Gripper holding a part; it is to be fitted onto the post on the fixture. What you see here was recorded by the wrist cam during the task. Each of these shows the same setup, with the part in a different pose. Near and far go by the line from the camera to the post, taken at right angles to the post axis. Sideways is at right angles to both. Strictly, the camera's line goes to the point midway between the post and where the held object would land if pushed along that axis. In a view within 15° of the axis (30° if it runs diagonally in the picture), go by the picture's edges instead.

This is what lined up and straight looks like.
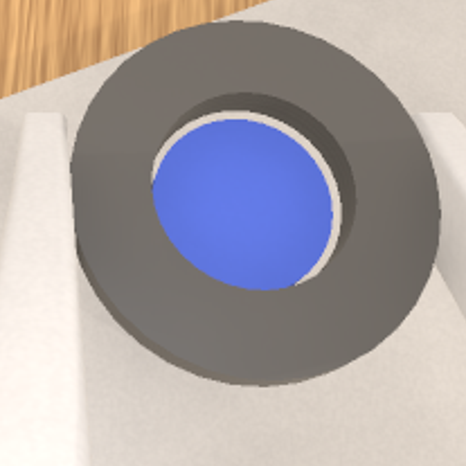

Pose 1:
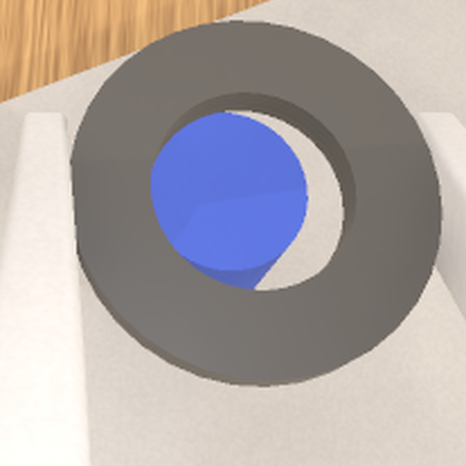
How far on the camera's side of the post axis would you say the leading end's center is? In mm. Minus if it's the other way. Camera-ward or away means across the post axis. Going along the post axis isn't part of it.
4.6

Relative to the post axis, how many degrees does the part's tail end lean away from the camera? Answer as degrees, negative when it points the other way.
0

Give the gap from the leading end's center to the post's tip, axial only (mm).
12.8 mm

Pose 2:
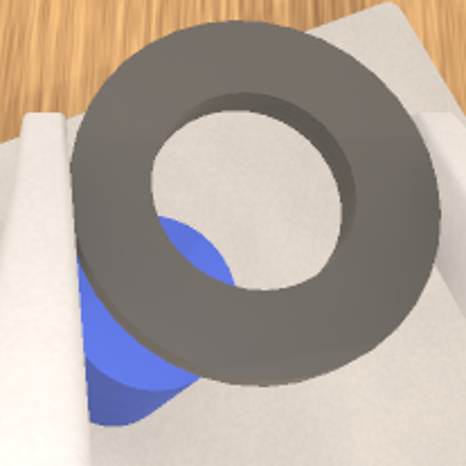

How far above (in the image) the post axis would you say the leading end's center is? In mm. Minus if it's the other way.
9.3

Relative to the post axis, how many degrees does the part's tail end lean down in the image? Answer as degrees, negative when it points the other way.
0

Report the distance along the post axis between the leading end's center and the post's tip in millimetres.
Can't tell exactly from nearly end-on: probably 6 to 21 mm. A side view would help.

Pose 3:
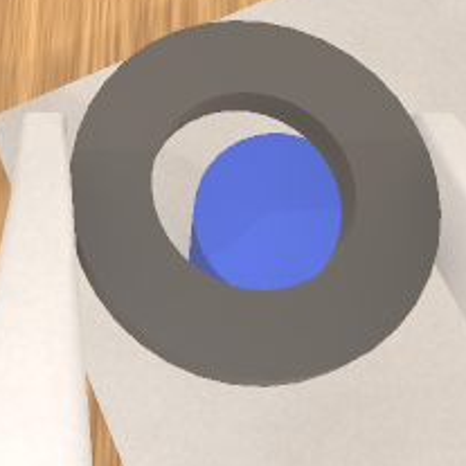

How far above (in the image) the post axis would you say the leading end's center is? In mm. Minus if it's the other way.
0.1

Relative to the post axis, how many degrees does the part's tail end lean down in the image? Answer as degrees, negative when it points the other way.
-6

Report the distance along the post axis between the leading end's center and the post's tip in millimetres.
Can't tell exactly from nearly end-on: probably 5 to 20 mm. A side view would help.

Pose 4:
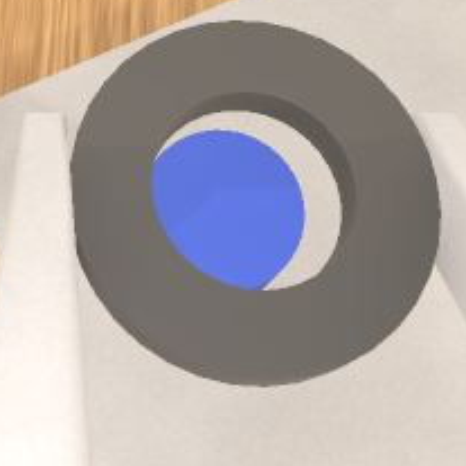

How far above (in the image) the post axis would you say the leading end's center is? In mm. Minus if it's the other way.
-1.4

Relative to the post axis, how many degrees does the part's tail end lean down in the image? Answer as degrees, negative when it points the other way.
-6

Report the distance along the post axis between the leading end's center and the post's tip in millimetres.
Can't tell exactly from nearly end-on: probably 8 to 24 mm. A side view would help.

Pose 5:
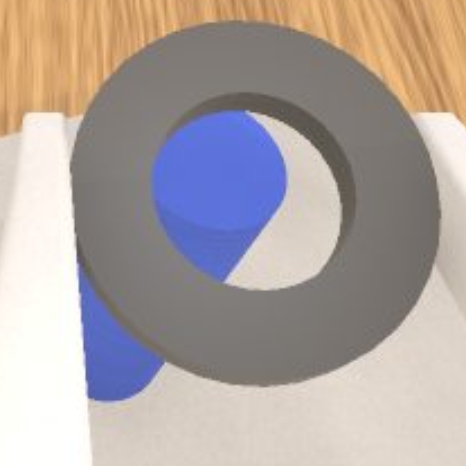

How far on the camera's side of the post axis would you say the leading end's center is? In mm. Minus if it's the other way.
9.7

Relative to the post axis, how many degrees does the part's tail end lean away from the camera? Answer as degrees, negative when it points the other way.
-21

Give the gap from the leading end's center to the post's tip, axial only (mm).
7.9 mm

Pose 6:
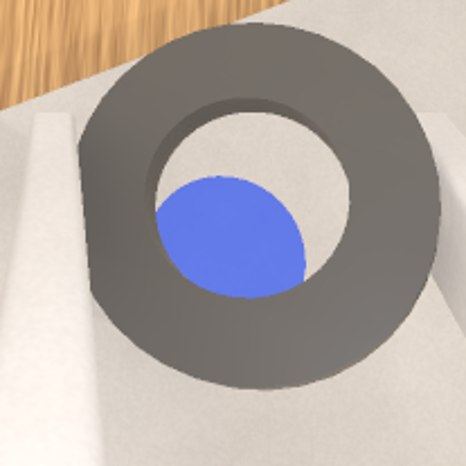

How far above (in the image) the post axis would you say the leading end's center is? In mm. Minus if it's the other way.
3.7

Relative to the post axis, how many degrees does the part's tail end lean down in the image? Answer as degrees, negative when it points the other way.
-3

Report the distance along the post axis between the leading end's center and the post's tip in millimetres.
Can't tell exactly from nearly end-on: probably 12 to 28 mm. A side view would help.

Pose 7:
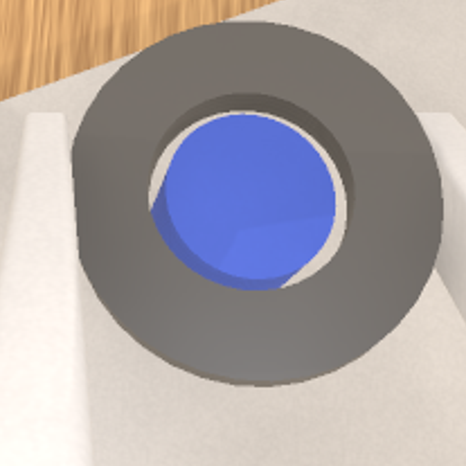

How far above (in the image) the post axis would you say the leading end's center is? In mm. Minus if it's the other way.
-3.2

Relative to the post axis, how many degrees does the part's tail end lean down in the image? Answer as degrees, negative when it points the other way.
0

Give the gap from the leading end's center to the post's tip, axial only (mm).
7.7 mm
